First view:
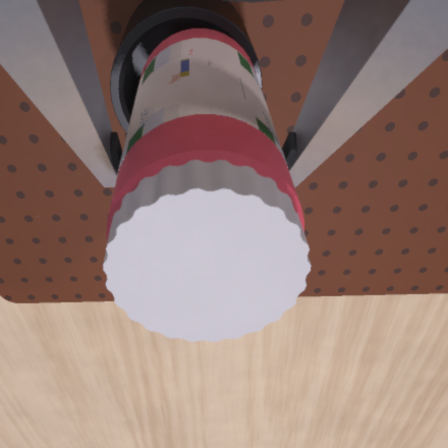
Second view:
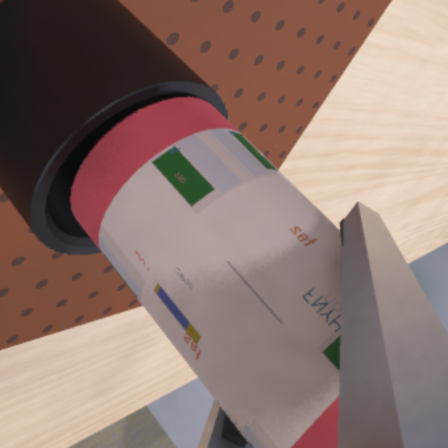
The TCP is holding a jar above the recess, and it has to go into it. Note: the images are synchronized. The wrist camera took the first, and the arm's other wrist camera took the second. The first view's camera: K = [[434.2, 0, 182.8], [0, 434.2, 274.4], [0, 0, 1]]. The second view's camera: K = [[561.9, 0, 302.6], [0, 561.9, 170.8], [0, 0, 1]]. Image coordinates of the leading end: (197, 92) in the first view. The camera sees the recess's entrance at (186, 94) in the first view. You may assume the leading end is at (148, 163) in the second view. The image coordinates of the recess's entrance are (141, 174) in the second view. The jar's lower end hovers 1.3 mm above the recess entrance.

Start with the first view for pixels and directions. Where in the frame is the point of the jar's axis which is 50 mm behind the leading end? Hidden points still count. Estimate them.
(200, 143)
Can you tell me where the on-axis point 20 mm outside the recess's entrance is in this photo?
(186, 112)
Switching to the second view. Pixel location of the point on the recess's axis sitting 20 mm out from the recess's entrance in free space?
(180, 217)
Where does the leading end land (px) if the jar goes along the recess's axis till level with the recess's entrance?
(146, 160)
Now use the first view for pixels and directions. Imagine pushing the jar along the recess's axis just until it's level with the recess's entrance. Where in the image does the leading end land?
(197, 91)
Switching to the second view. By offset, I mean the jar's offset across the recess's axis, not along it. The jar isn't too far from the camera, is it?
No, it isn't.
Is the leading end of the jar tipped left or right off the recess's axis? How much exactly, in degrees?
0 degrees
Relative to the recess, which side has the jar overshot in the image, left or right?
Right
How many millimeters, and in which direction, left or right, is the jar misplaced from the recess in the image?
4 mm, right
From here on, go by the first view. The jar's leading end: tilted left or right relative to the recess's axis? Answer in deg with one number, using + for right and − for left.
0
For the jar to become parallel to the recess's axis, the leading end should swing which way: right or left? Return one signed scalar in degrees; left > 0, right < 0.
0
